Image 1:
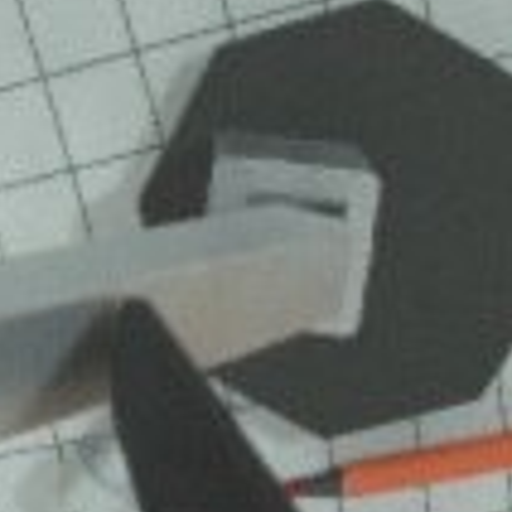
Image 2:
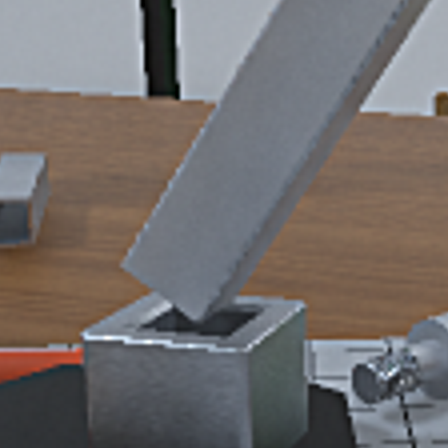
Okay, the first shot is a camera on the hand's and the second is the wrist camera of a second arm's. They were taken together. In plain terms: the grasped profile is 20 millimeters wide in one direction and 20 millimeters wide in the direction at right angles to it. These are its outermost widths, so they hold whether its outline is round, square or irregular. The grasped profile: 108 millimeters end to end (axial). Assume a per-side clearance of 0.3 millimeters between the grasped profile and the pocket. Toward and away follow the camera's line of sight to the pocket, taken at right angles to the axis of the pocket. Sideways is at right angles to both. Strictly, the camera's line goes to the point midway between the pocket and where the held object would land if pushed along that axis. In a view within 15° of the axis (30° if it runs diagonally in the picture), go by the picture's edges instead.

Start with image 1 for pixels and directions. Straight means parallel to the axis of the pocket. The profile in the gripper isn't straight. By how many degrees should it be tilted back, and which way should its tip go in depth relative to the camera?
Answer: 16°, tip toward the camera
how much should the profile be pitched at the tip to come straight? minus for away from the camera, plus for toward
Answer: +16°
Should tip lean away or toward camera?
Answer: toward
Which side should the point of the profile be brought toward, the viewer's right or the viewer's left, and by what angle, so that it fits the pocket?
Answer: The viewer's left, 31°
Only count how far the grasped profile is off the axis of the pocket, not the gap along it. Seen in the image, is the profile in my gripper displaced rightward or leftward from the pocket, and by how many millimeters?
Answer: Rightward, 3 mm
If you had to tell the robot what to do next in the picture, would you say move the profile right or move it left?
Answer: I'd say move it left.
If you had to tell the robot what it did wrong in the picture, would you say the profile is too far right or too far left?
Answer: I'd say it's too far right.
